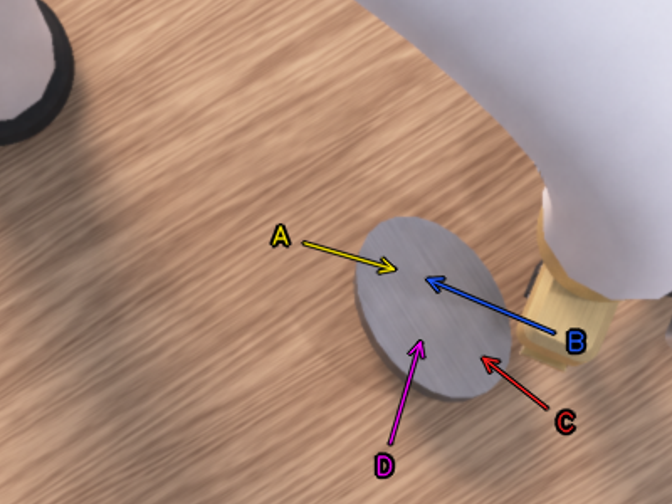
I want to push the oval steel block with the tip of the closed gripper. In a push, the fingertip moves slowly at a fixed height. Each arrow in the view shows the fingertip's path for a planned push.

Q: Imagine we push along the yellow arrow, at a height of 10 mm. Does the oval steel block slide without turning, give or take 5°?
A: No.
